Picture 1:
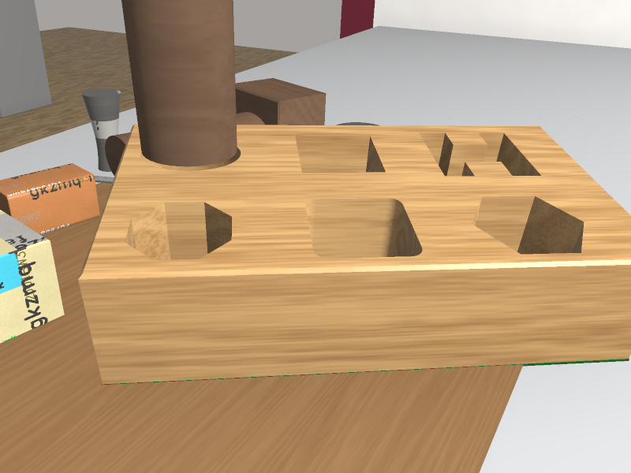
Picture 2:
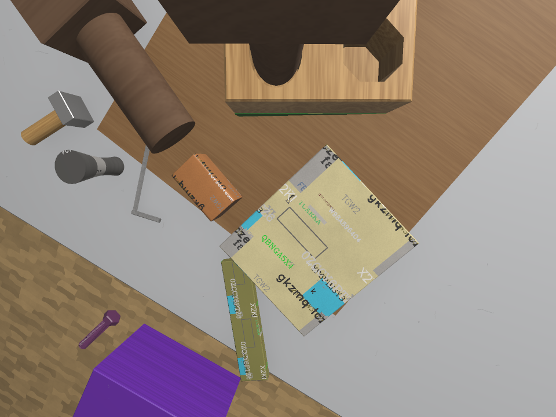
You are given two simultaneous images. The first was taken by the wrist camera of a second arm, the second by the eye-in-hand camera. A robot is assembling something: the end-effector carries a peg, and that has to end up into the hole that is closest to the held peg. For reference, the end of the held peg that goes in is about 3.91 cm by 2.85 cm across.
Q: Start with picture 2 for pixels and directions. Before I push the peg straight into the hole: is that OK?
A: Yes. It's lined up and straight, so push it straight in.
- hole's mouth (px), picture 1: (191, 153)
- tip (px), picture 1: (189, 150)
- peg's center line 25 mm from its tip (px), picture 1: (185, 92)
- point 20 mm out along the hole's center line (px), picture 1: (187, 108)
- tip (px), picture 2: (276, 50)
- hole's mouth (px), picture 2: (275, 50)
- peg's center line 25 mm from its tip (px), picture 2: (276, 33)
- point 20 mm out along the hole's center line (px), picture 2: (275, 37)
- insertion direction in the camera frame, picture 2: [0.00, -0.14, 0.99]
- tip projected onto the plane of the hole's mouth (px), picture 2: (276, 51)
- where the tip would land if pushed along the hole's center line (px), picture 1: (190, 153)

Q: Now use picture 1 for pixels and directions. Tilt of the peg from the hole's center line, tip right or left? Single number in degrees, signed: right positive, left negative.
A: 0.0
